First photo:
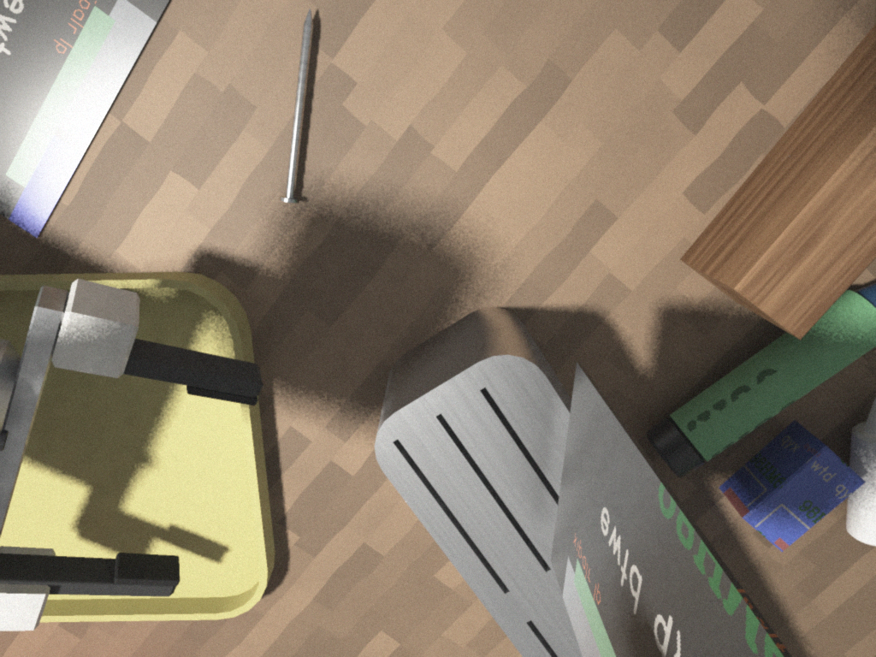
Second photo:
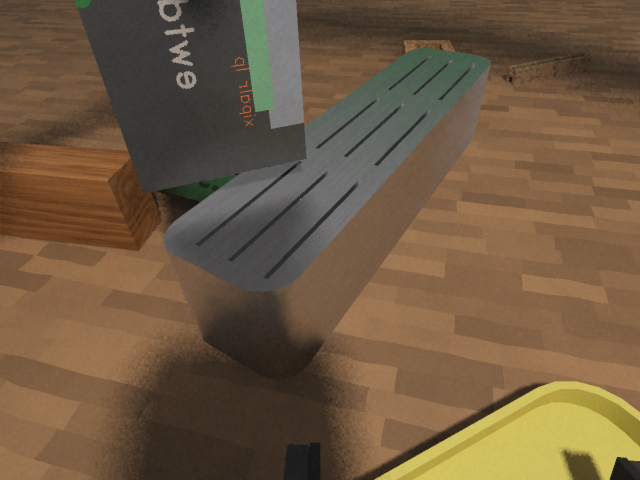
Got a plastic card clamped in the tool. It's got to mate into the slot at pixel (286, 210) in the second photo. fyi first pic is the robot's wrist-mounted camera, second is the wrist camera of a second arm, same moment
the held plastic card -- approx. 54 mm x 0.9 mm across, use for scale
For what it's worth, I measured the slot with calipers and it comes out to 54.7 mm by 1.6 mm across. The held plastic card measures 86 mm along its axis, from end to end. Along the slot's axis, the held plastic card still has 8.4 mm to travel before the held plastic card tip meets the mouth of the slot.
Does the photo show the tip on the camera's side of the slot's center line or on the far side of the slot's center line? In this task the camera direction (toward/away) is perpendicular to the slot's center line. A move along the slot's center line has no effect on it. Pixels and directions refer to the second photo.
Far side

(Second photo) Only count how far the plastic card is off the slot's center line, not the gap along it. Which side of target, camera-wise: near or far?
Far.

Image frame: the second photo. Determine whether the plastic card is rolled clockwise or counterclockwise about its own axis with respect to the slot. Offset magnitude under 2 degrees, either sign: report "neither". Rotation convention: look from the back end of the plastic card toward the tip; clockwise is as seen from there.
Clockwise

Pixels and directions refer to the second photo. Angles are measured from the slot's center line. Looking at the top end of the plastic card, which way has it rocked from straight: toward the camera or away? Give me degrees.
Away from the camera, 3°

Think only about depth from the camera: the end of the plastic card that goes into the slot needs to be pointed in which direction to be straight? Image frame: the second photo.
Away from the camera
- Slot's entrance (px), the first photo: [495, 496]
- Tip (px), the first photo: [564, 466]
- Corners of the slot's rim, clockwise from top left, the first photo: [437, 418], [442, 415], [549, 567], [544, 570]
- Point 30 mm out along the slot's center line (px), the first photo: [506, 570]
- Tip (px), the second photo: [228, 175]
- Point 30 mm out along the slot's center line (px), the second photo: [276, 124]
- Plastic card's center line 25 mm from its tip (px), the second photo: [213, 99]
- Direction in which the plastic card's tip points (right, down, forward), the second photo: [0.04, 0.78, 0.62]
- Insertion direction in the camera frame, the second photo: [0.03, 0.75, 0.67]
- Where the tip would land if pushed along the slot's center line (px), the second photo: [233, 196]
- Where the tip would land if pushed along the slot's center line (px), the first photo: [558, 449]
